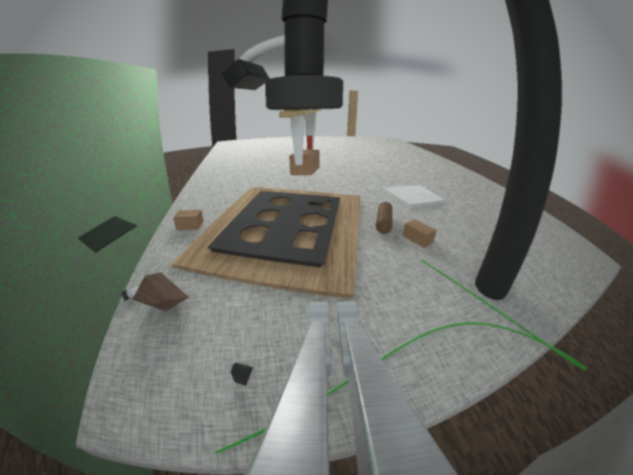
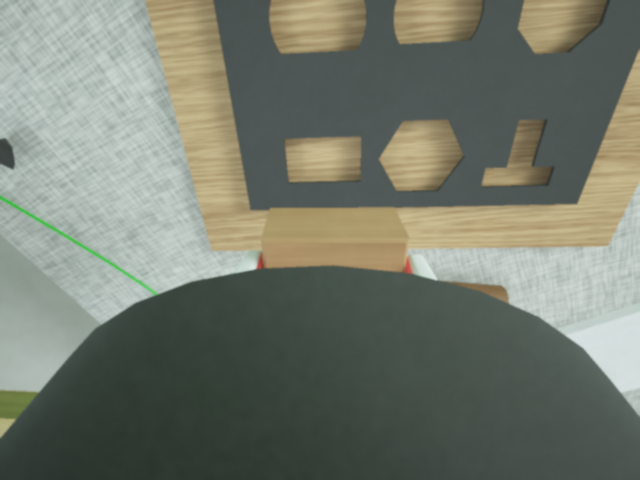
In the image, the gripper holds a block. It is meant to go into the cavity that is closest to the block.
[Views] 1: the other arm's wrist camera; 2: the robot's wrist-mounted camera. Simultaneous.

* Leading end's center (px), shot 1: [305, 171]
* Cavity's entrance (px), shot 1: [305, 238]
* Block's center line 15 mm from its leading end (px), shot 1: [305, 158]
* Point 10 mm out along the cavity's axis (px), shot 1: [305, 231]
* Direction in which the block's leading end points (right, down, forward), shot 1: [0.02, 0.90, 0.44]
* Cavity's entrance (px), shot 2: [323, 160]
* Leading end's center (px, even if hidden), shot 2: [331, 239]
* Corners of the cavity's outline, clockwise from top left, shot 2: [283, 139], [361, 136], [360, 181], [288, 183]
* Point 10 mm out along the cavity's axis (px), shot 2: [322, 167]
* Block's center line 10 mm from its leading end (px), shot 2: [332, 253]
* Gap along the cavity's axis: 87.4 mm
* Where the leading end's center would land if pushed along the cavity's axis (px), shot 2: [334, 157]
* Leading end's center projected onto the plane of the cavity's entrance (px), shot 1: [305, 235]
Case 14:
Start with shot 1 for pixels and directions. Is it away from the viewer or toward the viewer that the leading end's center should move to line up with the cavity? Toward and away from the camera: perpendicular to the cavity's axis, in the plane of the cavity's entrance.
Toward
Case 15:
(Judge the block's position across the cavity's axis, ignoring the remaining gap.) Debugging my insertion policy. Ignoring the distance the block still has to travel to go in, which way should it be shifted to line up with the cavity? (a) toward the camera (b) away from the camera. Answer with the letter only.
a
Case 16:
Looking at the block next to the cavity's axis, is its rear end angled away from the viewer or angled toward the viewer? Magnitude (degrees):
Away, 4.0°
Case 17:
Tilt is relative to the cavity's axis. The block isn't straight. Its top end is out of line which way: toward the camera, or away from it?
away
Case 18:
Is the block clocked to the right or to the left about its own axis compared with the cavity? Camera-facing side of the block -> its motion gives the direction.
Left
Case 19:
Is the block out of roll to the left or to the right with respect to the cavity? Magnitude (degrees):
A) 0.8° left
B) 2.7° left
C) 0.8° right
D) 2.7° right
B
